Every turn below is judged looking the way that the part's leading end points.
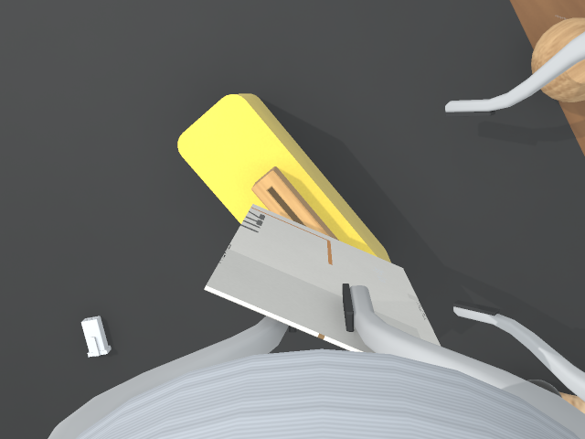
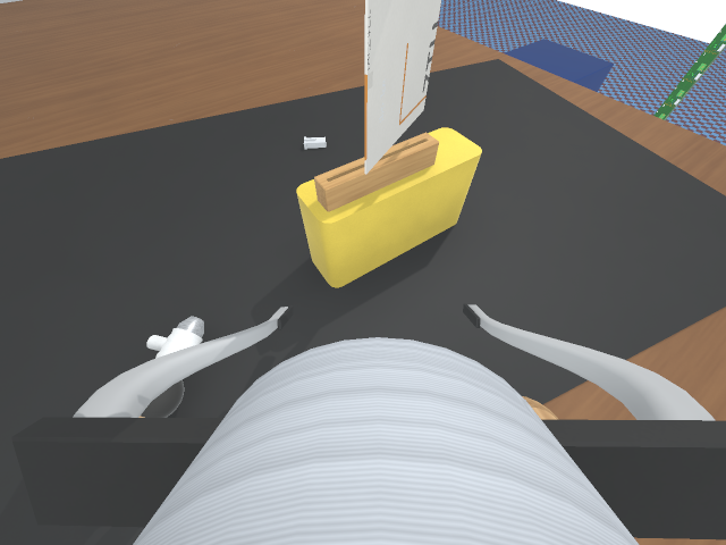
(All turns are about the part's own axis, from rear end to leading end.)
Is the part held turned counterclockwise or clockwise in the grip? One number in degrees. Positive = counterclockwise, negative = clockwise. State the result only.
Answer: -24.7
